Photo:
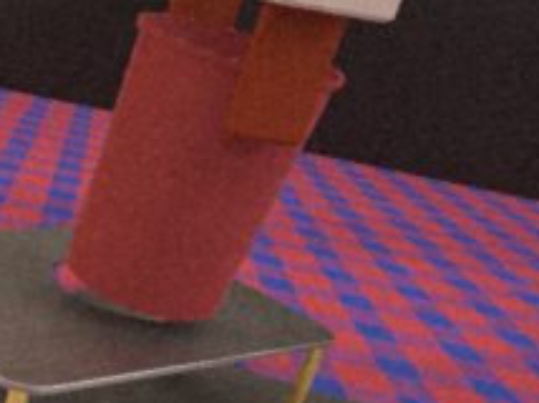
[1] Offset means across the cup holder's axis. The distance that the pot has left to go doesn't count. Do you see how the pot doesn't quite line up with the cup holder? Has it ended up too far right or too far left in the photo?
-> It's ended up too far right.

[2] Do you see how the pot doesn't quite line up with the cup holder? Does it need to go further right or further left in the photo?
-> It needs to go further left.

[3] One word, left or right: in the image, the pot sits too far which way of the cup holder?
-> right

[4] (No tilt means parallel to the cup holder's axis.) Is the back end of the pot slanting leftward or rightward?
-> It slants rightward.

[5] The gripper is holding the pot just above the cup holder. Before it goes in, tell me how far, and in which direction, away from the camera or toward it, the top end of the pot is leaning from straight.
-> 3 degrees, toward the camera

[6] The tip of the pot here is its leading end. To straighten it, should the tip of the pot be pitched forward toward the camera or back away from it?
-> The tip should be pitched forward toward the camera.

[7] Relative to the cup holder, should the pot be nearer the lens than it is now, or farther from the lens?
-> Farther
